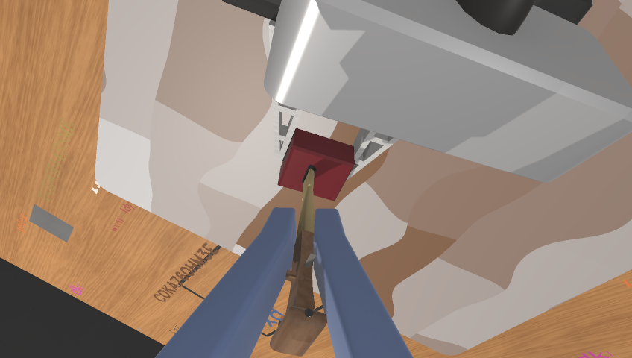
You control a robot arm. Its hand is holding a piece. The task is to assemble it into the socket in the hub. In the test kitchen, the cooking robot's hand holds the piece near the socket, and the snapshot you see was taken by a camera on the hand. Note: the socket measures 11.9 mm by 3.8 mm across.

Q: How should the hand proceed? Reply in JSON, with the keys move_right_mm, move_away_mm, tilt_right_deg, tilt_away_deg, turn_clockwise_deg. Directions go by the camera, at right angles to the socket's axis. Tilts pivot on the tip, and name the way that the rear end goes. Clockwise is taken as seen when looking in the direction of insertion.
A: {"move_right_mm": 0.1, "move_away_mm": -0.2, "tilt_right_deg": 0, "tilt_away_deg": 0, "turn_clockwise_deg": 0}
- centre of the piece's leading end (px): [309, 176]
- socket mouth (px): [309, 175]
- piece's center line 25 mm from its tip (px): [306, 214]
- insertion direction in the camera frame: [0.03, -0.64, 0.76]
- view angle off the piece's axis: 40.2°
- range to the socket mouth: 16.9 cm
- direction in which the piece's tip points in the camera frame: [0.03, -0.65, 0.76]
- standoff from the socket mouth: 0.8 mm
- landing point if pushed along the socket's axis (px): [309, 175]
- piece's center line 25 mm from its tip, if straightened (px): [306, 214]
